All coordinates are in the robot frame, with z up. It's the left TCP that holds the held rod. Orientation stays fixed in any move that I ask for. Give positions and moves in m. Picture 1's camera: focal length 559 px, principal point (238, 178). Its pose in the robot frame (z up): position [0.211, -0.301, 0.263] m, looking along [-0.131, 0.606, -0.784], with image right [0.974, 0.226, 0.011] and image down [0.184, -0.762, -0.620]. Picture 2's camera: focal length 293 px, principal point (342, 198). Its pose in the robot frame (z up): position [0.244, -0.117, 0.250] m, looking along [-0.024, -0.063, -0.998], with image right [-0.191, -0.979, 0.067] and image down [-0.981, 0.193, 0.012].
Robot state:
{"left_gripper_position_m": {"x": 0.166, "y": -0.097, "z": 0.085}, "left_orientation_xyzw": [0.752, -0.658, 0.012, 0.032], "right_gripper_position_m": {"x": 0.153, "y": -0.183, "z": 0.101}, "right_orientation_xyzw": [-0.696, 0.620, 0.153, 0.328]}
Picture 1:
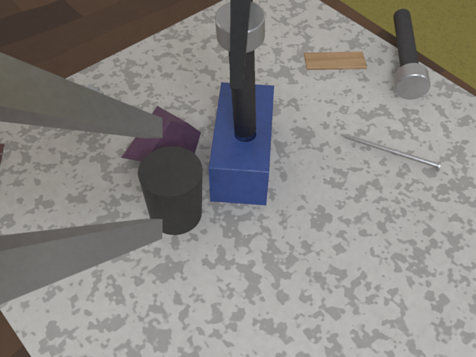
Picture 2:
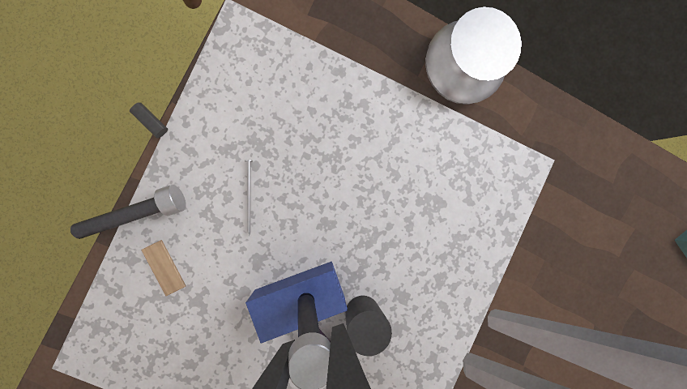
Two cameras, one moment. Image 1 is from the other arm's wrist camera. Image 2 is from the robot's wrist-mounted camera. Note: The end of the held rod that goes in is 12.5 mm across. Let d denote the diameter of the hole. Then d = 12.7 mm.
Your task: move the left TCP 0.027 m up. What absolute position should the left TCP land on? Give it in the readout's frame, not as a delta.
{"x": 0.166, "y": -0.097, "z": 0.112}

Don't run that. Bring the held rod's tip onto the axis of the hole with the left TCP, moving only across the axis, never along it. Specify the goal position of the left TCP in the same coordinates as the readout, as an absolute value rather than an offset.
{"x": 0.166, "y": -0.097, "z": 0.085}
